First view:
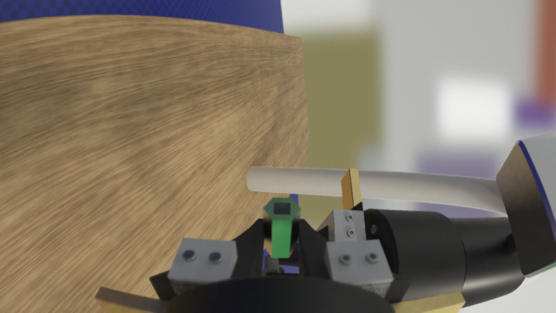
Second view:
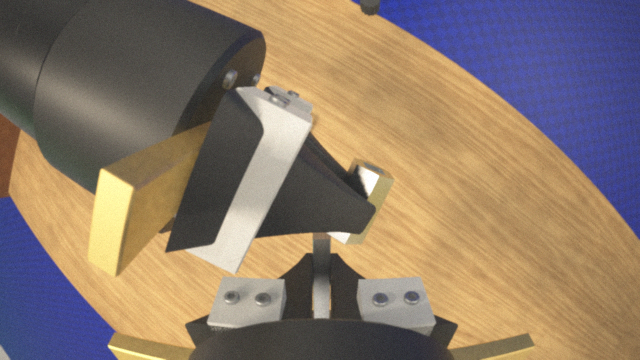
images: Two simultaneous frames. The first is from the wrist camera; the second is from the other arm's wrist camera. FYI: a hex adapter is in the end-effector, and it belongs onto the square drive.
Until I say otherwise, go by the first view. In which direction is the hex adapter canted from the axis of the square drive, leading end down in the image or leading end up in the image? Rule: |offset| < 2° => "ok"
down
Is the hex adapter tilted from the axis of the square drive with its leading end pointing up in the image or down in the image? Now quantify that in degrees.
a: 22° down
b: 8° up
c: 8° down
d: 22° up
a
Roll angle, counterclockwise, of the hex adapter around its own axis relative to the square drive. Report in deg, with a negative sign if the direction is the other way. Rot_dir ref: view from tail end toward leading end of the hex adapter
1
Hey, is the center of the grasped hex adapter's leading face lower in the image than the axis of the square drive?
no
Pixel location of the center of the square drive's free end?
[271, 262]
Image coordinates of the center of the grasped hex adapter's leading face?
[280, 246]
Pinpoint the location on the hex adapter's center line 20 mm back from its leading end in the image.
[281, 216]
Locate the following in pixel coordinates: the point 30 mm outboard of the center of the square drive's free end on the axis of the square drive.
[268, 244]
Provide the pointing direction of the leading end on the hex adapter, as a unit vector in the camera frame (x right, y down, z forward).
[-0.02, 0.84, 0.54]
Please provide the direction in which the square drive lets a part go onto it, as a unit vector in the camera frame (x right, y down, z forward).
[0.01, 0.58, 0.82]
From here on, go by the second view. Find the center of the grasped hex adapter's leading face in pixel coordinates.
[342, 233]
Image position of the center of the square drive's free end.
[321, 235]
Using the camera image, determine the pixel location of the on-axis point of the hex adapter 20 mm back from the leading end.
[368, 181]
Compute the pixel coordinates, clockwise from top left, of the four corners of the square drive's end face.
[312, 230], [330, 230], [331, 239], [312, 239]
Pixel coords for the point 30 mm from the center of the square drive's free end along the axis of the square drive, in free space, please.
[321, 150]
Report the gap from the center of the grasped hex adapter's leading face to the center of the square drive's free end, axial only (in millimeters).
3 mm
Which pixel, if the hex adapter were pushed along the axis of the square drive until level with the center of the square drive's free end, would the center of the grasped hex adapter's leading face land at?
[342, 240]
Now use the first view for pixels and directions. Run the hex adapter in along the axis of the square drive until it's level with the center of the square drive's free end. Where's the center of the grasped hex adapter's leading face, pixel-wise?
[280, 248]
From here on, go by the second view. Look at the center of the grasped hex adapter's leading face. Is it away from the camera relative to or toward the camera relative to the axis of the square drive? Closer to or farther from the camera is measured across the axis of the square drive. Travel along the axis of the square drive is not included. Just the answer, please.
toward
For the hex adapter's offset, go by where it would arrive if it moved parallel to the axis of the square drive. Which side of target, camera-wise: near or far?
Near.
